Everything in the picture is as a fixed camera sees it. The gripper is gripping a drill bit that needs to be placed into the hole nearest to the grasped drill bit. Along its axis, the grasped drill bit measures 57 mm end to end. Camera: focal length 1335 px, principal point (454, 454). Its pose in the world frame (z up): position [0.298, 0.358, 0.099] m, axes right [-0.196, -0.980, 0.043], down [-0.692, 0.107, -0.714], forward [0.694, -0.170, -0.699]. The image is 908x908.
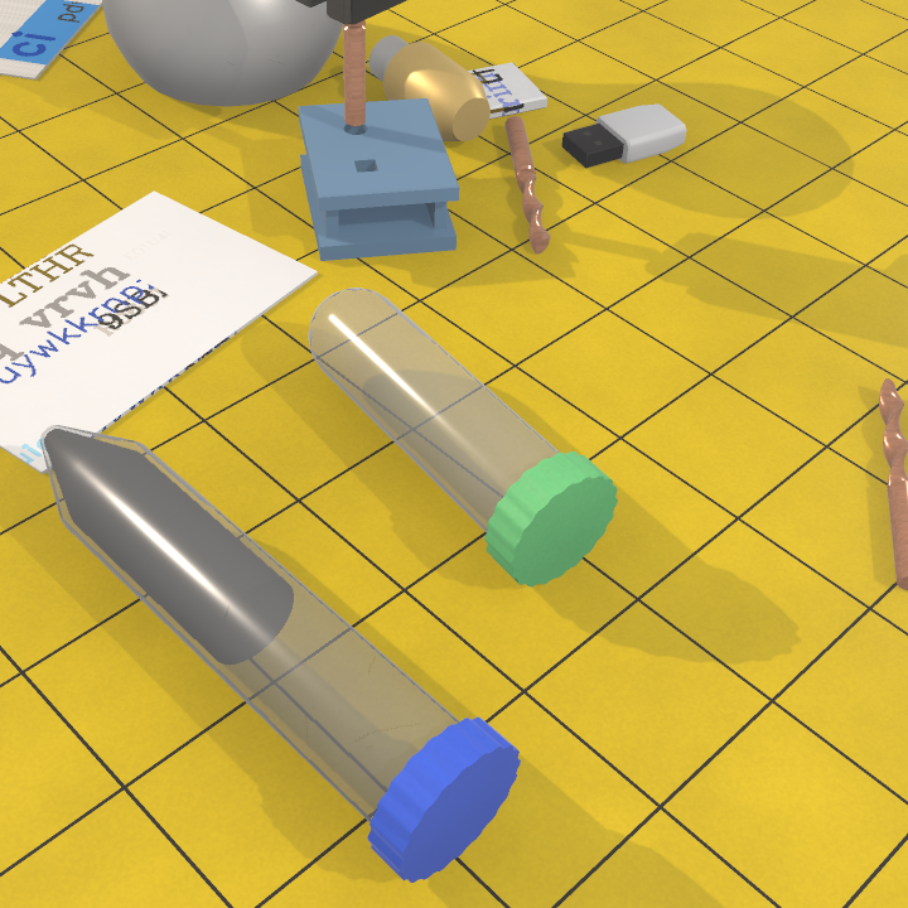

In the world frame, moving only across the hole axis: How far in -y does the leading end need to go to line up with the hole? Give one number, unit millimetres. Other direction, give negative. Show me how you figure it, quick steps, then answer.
Move right ≈ 0.1 mm, along [-0.14, -0.99, 0.00]
Move away from the camera ≈ 0.1 mm, along [0.99, -0.14, 0.00]
y: 0.1 × -0.99 + 0.1 × -0.14 = -0.1 mm
=> 0.1
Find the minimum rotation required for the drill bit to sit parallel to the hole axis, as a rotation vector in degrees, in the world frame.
[0, 0, 0]
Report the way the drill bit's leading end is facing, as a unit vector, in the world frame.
[0.00, 0.00, -1.00]
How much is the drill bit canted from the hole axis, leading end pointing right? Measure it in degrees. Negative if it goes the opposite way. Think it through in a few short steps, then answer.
Leading end at (355, 122)
20 mm back along its center line: (354, 47)
If it were straight, that would be at (354, 47)
The difference has a component of 0.0 px right
At about 4.22 px/mm, that's 0.0 / 4.22 = 0.0 mm
Its rear end leans asin(0.0 / 20) = 0° that way
=> 0
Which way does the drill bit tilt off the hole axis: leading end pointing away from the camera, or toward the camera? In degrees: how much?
0°
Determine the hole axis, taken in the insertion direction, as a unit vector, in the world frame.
[0.00, 0.00, -1.00]
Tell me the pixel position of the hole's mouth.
(355, 128)
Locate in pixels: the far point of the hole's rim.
(355, 122)
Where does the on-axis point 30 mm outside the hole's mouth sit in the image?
(354, 14)
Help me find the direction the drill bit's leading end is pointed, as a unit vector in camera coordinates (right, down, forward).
[-0.04, 0.71, 0.70]
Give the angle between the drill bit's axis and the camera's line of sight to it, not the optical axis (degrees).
59°
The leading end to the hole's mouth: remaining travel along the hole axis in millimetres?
1.9 mm
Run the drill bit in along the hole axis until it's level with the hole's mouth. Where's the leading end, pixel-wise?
(355, 128)
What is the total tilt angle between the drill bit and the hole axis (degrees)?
0°
